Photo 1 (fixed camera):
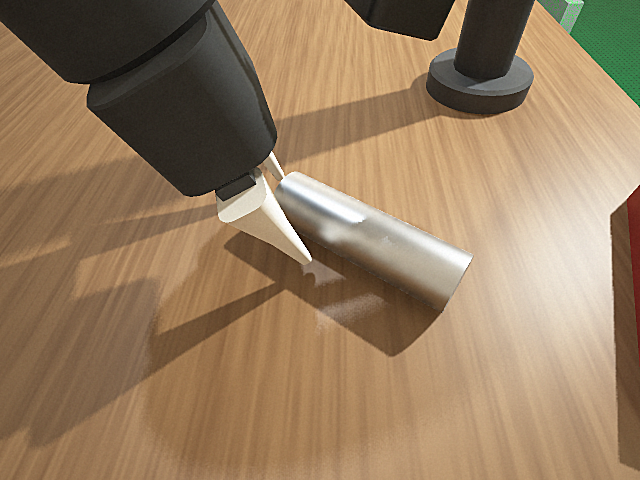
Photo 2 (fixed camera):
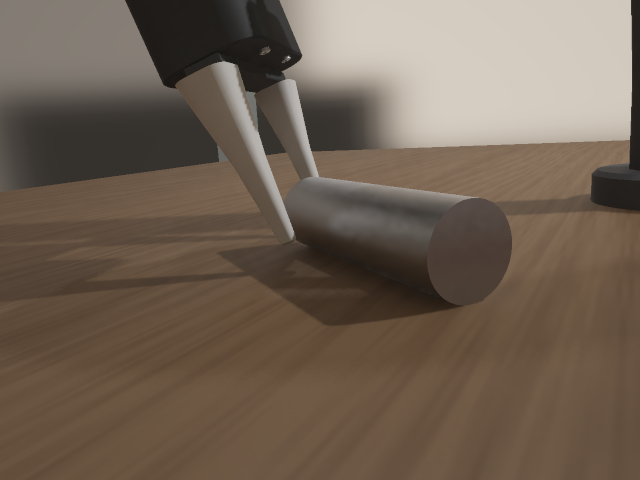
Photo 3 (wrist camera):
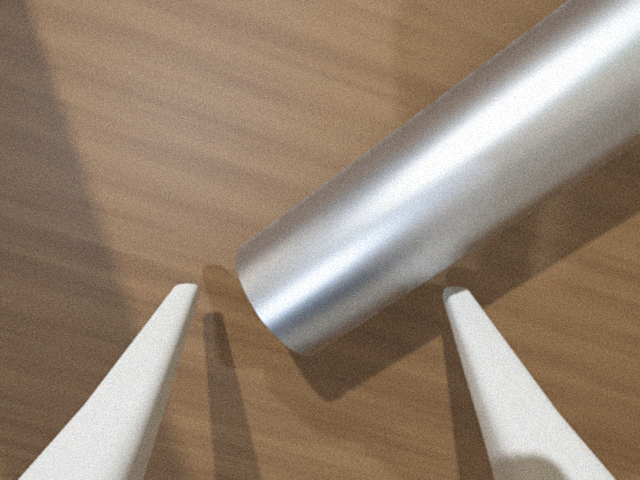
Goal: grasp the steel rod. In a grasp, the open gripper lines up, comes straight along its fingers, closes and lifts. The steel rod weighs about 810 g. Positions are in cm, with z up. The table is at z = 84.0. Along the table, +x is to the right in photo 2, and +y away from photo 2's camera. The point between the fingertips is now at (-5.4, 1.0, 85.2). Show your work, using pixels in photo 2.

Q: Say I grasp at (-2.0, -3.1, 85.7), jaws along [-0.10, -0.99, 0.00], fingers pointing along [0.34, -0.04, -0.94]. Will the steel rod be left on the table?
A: Open fingertips: (389, 244) and (386, 211)
Their height above the table: 1.7 cm
Way in: a finger hits the steel rod at (386, 222).
Answer: Yes.
